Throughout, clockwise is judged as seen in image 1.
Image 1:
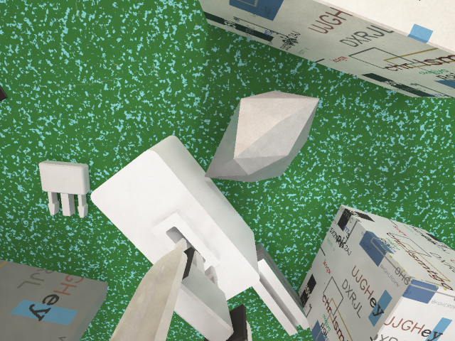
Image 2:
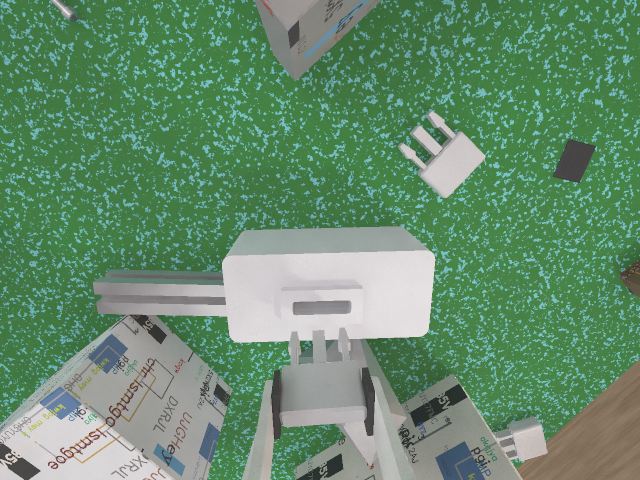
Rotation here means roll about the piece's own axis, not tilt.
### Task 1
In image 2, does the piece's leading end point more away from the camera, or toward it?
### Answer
Away
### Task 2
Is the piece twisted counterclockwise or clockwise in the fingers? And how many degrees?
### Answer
Counterclockwise, 4.1°
